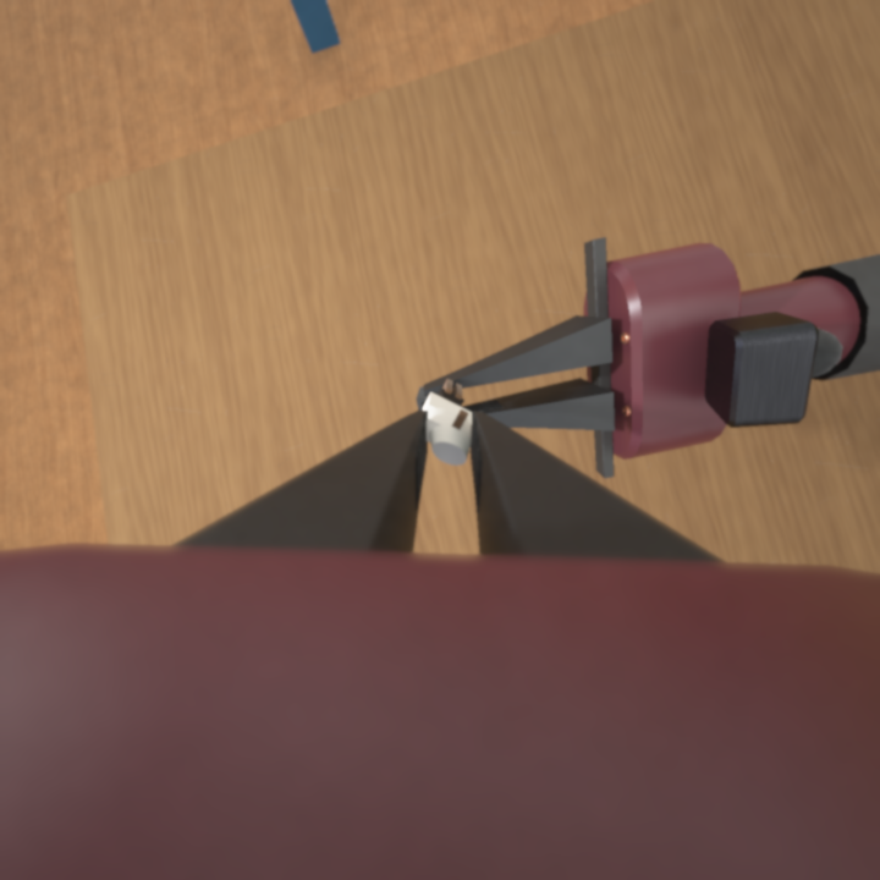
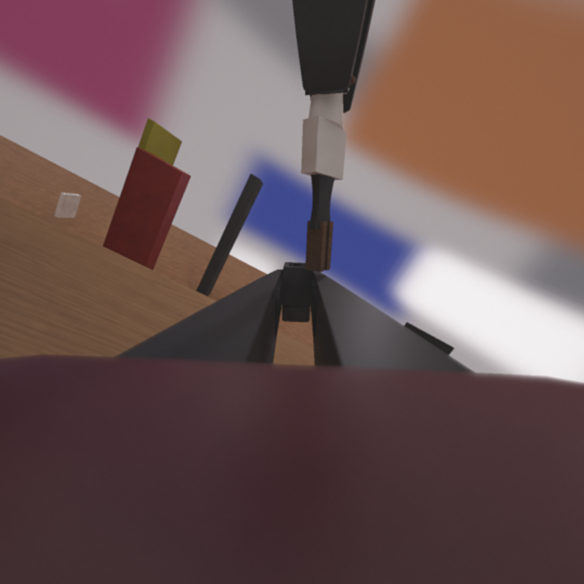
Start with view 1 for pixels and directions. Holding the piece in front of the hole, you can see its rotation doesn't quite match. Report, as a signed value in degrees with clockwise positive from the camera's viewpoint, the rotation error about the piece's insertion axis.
+38 degrees
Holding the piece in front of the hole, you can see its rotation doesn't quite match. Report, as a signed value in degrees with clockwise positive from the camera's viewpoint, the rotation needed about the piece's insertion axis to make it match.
-38 degrees
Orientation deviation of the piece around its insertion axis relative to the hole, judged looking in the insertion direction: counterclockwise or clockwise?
clockwise
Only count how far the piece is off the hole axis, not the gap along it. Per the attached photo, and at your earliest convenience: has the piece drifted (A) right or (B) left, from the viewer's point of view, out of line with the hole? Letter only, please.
A
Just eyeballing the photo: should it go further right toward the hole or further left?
It should go further left.
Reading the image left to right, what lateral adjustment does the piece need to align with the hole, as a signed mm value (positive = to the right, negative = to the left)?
-9.1 mm
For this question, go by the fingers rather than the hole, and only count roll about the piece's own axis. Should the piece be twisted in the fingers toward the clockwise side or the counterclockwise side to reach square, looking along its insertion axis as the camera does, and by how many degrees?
the counterclockwise side, 26 degrees
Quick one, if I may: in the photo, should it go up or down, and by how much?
Down, 10.3 mm
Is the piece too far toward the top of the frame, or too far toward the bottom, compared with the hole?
Too far toward the top
